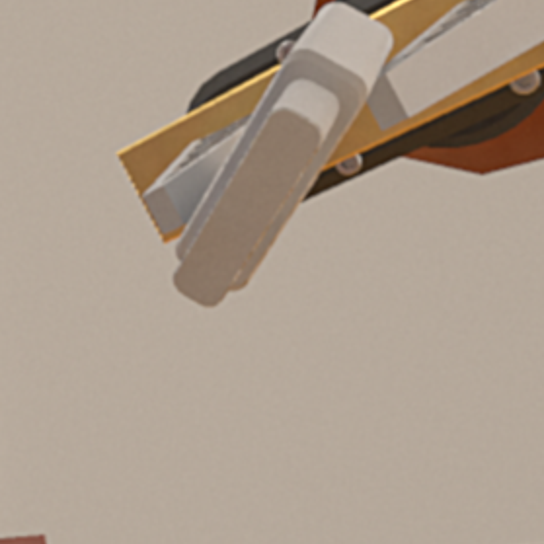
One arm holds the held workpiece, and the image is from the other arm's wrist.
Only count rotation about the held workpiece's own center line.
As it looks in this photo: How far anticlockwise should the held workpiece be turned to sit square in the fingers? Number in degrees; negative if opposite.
-31
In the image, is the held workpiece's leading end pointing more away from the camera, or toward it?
toward
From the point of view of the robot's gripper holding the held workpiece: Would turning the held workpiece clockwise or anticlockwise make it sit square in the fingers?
anticlockwise
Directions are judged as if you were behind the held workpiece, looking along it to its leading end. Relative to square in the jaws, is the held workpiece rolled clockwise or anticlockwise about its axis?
clockwise
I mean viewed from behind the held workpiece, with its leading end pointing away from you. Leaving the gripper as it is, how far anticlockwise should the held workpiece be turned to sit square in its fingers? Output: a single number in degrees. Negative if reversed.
31
